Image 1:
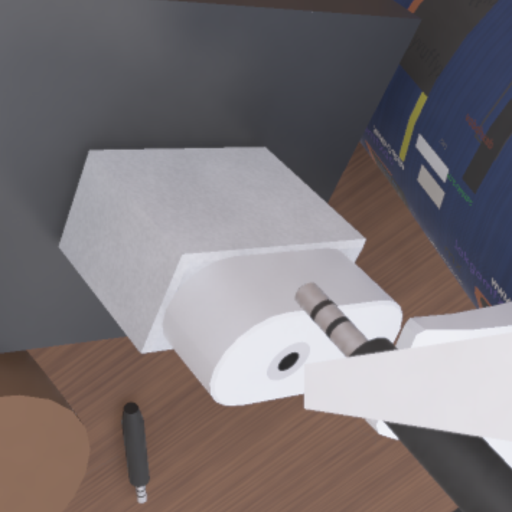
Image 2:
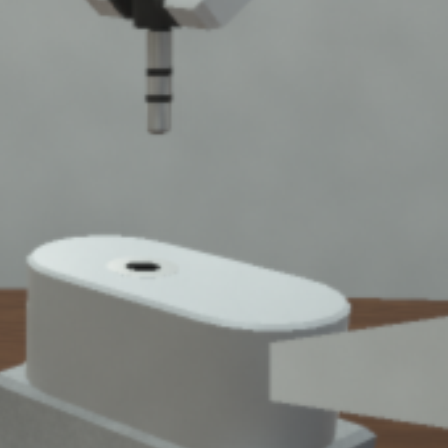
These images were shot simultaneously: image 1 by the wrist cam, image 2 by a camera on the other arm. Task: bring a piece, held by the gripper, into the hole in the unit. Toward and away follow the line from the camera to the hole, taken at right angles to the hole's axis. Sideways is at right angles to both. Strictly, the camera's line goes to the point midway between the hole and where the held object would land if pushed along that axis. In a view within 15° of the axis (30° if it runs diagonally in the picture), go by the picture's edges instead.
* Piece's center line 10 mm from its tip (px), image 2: (159, 57)
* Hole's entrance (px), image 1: (288, 361)
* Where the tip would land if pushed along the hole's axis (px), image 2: (154, 204)

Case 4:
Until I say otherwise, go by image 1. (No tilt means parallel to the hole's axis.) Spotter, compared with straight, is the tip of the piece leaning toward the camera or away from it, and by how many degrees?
Away from the camera, 3°

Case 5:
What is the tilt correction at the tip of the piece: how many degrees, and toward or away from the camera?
3° toward the camera
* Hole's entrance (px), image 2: (143, 267)
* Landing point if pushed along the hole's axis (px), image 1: (260, 246)

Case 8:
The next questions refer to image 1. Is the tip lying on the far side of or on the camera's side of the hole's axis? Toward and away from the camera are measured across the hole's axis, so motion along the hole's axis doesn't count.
Camera's side
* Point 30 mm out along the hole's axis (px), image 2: (157, 2)
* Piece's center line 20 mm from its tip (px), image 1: (396, 391)
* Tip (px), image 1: (304, 290)
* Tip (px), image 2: (158, 132)

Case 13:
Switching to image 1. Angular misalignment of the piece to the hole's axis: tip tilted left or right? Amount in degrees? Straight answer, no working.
2° right

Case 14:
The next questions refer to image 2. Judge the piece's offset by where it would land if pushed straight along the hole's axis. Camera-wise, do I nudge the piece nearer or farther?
nearer

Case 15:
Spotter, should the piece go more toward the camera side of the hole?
Yes
